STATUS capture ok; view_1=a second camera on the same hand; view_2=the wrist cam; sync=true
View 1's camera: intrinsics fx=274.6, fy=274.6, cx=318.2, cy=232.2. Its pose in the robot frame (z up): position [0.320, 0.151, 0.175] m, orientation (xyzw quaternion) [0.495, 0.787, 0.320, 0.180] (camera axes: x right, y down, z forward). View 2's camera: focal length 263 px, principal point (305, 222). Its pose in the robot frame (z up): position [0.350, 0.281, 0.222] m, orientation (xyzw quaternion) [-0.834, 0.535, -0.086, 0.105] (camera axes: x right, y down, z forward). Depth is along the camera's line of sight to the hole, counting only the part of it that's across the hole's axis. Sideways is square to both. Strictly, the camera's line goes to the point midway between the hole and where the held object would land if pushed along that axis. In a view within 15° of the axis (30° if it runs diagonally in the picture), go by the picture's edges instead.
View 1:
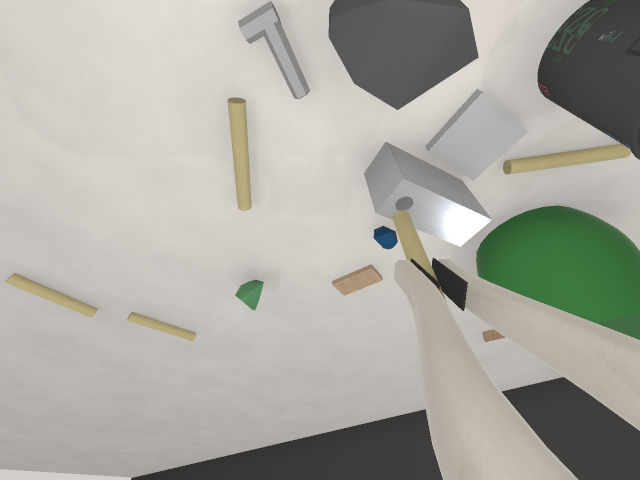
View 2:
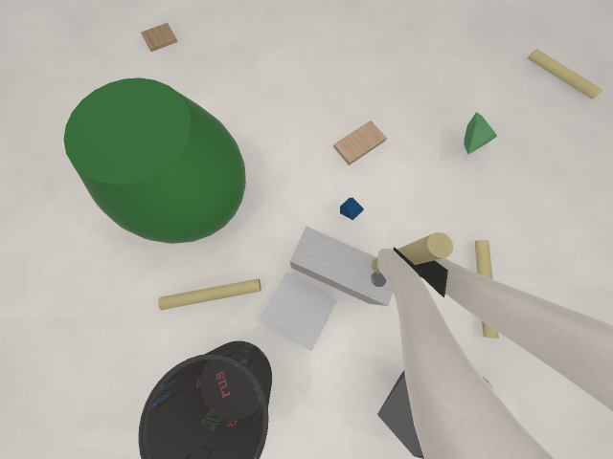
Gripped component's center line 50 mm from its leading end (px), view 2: (413, 254)
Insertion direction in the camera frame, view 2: [-0.03, 0.27, 0.96]
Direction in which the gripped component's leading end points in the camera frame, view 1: [-0.03, -0.68, 0.73]
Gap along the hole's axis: 2 mm
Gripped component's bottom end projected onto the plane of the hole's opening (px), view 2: (378, 265)
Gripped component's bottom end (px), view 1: (400, 217)
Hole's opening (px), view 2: (378, 279)
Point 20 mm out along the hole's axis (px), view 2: (389, 276)
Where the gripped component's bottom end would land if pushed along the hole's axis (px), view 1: (400, 215)
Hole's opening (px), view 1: (404, 203)
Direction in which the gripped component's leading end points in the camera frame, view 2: [-0.04, 0.26, 0.96]

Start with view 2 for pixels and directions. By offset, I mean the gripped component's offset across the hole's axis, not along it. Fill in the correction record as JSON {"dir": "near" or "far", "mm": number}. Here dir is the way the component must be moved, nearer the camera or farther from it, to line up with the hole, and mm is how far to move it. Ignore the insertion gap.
{"dir": "near", "mm": 2}

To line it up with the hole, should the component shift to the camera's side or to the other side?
the camera's side
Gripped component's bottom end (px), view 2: (378, 265)
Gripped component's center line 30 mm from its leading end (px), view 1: (415, 255)

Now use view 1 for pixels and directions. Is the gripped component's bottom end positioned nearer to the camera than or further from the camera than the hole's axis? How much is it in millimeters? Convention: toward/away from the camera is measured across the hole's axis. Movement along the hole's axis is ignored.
Further, 7 mm
